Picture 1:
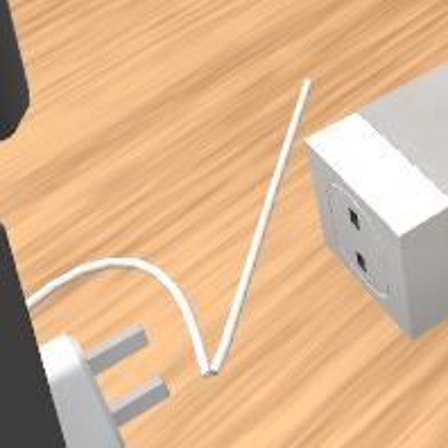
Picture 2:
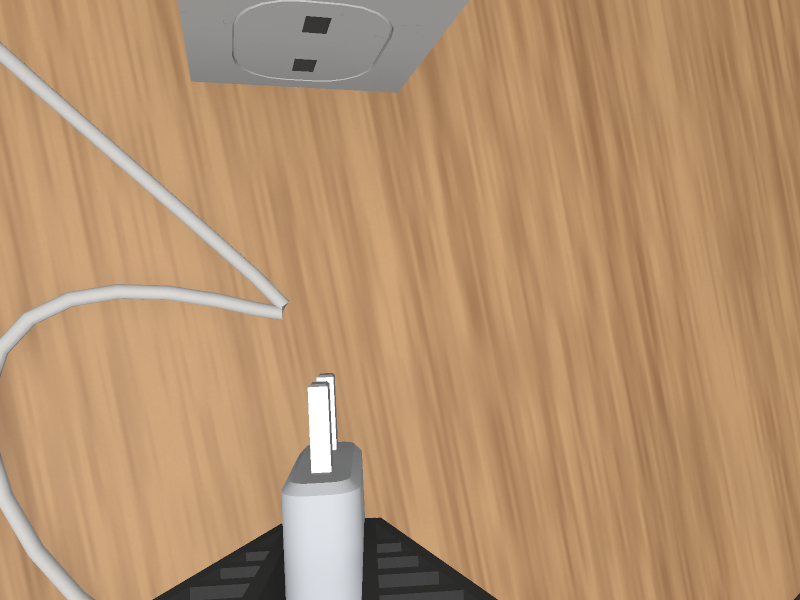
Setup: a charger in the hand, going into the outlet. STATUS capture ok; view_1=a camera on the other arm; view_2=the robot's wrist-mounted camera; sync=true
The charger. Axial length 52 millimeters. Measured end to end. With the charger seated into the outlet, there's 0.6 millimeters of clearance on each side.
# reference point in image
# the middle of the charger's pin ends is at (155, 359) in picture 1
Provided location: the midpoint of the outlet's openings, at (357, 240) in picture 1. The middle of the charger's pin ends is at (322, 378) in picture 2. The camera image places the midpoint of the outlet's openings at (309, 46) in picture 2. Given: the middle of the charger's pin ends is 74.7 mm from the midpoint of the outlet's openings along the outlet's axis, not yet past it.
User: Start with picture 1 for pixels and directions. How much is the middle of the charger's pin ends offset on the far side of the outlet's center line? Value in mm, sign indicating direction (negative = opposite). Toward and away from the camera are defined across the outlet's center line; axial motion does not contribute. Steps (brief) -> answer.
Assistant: Picture 1: leading end at (155, 359), outlet at (357, 240)
Picture 2: leading end at (322, 378), outlet at (309, 46)
Let g be the gap along the axis, d the offset away from picture 1's camera, and s the offset downward in picture 1
s ≈ -0.6 mm
In picture 1 it looks 71.0 mm out along the axis: 0.96 g + 0.29 d = 71.0
In picture 2 it looks 0.4 mm across the axis (right is positive): -0.72 d + 0.7 s = 0.4
Solving: g = 74.3 mm, d = -1.1 mm
Answer: -1.1
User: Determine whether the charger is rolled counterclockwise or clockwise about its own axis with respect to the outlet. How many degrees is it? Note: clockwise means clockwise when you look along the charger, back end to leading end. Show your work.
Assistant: Across its leading end, its midline runs from (141, 325) to (168, 392)
Matched to the outlet, that would run from (145, 331) to (164, 386)
So it's rolled about 12° counterclockwise
Answer: Counterclockwise, 12°
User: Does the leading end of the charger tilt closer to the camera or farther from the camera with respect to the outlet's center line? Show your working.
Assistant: If it were straight, the charger would be seen about 85° from end-on
It's seen about 84° from end-on
Its back end leans 85 - 84 = 1° closer to the camera, so its leading end points farther from the camera
Answer: Farther
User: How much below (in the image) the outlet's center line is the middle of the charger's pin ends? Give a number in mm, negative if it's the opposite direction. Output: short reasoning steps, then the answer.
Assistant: Leading end at (155, 359), outlet at (357, 240)
Gap along the axis ≈ 74.7 mm
Pushed straight in, it lands at (357, 238)
Its miss has a component of 1.8 px up in the image
Scale that way ≈ 3.0 px/mm
Offset = 1.8 / 3.0 = 0.6 mm
Answer: -0.6
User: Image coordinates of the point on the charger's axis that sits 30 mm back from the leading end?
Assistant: (61, 414)
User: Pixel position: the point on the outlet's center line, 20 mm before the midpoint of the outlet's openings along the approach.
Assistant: (307, 270)
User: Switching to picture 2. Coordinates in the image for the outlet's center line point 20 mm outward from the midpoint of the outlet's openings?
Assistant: (312, 134)
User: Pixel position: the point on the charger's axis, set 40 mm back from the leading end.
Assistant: (330, 560)
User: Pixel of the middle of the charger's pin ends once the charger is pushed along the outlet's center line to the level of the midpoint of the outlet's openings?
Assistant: (311, 44)
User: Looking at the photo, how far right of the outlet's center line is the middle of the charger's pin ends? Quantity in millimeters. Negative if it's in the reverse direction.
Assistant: 0.4
